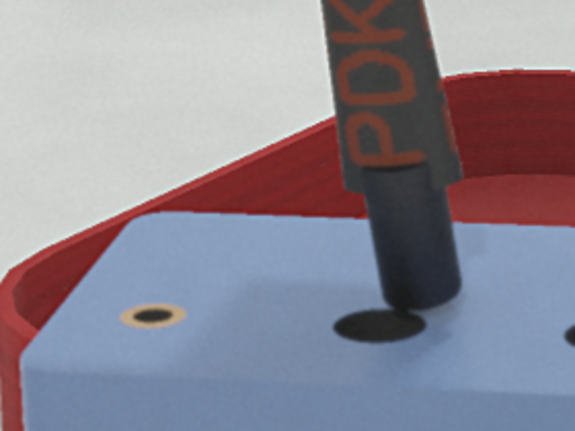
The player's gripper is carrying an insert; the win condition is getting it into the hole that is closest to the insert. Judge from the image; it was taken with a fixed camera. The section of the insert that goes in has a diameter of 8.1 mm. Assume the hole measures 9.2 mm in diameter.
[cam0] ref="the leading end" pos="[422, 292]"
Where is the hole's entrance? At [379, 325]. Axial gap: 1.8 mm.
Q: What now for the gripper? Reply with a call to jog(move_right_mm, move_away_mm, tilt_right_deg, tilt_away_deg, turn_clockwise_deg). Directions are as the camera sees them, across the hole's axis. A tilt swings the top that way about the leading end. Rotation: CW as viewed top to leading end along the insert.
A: jog(-4.3, -4.1, 8, 7, 0)
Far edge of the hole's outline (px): [379, 308]
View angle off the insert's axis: 63°
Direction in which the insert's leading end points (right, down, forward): [0.13, 0.92, 0.37]
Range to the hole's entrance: 29.2 cm
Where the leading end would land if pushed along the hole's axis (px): [423, 309]
